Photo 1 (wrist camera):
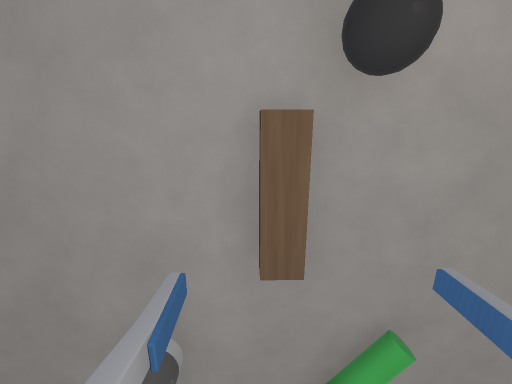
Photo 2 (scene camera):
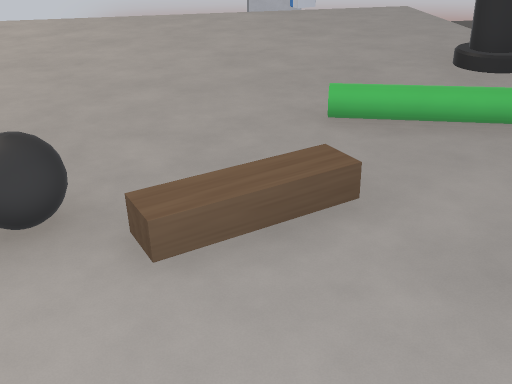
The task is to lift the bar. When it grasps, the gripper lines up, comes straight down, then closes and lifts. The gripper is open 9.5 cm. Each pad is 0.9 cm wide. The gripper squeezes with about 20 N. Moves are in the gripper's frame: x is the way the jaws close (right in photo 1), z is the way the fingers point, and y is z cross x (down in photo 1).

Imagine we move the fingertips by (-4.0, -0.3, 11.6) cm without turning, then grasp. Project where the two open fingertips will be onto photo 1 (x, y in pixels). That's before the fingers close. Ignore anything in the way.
(172, 194) and (286, 193)

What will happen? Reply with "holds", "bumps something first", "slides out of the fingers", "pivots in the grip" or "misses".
bumps something first

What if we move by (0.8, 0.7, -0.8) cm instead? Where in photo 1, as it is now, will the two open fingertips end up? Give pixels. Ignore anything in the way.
(205, 312) and (466, 306)

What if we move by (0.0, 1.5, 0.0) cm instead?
(189, 315) and (426, 310)

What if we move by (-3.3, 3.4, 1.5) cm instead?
(128, 327) and (329, 322)

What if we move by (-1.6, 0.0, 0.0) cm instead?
(143, 283) and (393, 279)

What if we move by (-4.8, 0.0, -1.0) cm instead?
(34, 303) and (317, 297)

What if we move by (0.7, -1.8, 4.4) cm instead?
(217, 201) and (392, 199)
